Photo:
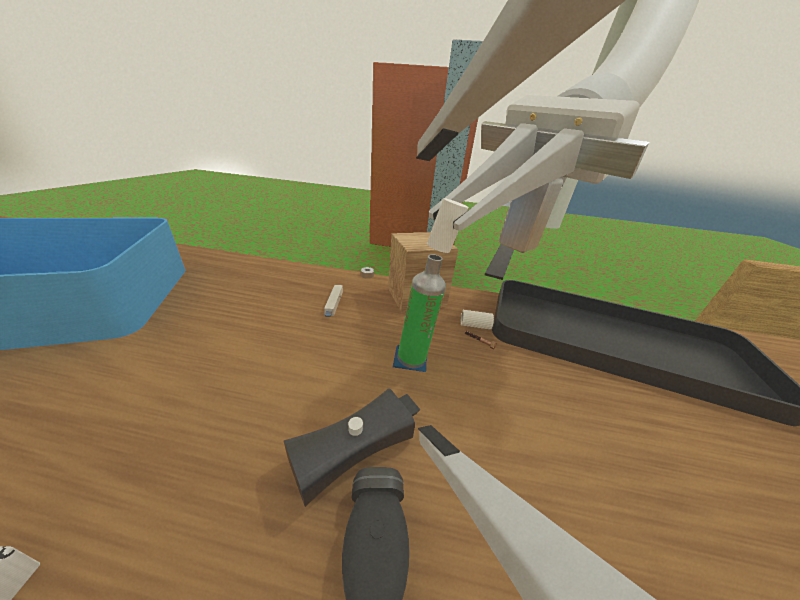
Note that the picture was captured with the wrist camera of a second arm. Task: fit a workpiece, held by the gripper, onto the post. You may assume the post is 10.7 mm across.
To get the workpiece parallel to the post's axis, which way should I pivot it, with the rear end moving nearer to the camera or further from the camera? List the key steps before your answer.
If it were straight, the workpiece would be seen about 70° from end-on
It's seen about 76° from end-on
Its rear end leans 76 - 70 = 6° further from the camera, so its leading end points nearer to the camera
Answer: Nearer
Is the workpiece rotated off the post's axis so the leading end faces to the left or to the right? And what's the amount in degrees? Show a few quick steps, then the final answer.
Leading end at (438, 247)
30 mm back along its center line: (455, 204)
If it were straight, that would be at (448, 203)
The difference has a component of 6.6 px to the right
At about 1.58 px/mm, that's 6.6 / 1.58 = 4.2 mm
Its rear end leans asin(4.2 / 30) = 8° that way, so its leading end points to the left
Answer: Left, 8°
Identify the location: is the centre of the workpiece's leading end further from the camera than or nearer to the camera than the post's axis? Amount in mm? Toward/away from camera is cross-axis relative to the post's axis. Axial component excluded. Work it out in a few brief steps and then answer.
Leading end at (438, 247), post at (435, 257)
Gap along the axis ≈ 7.9 mm
Pushed straight on, it lands at (435, 258)
Its miss has a component of 0.5 px nearer to the camera
Scale that way ≈ 0.54 px/mm
Offset = 0.5 / 0.54 = 0.9 mm
Answer: Nearer, 0.9 mm
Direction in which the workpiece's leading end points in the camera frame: [-0.30, 0.84, 0.45]
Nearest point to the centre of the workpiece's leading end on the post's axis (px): (437, 246)
